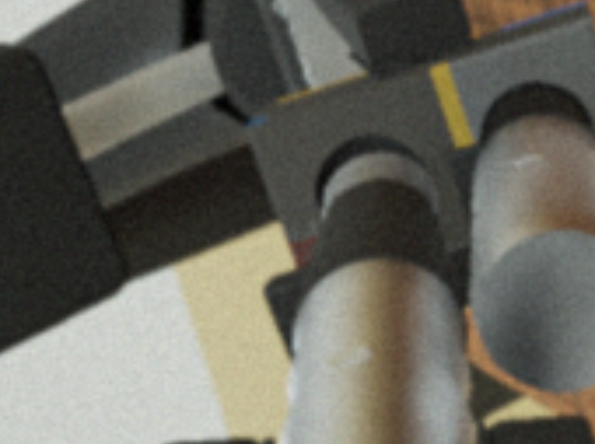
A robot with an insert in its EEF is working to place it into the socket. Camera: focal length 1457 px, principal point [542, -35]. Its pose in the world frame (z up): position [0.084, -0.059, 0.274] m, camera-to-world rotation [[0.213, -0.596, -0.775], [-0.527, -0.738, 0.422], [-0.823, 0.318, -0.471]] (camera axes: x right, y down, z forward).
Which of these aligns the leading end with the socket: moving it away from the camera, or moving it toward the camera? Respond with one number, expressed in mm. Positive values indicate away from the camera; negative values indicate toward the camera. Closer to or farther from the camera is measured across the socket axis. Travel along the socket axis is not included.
+6
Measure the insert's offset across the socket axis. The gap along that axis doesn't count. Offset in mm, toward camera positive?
6 mm
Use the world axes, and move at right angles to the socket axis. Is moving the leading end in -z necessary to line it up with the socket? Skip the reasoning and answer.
no
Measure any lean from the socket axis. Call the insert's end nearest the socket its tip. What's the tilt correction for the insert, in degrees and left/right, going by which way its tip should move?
6° right
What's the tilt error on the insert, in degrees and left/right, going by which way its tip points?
6° left
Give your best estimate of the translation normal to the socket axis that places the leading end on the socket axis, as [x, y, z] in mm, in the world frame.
[-4.2, -2.0, 3.9]
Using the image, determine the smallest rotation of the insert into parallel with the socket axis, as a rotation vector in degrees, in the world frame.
[-4, 1, 7]
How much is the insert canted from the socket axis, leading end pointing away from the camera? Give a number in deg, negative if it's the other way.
-6
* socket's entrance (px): [372, 190]
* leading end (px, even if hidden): [380, 203]
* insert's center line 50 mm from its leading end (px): [379, 421]
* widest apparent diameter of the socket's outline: 115 px
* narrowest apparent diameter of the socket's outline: 110 px
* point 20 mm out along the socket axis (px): [360, 233]
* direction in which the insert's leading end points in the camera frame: [-0.10, -0.25, 0.96]
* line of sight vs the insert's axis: 24°
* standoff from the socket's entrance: 24 mm
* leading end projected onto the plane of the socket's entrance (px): [393, 154]
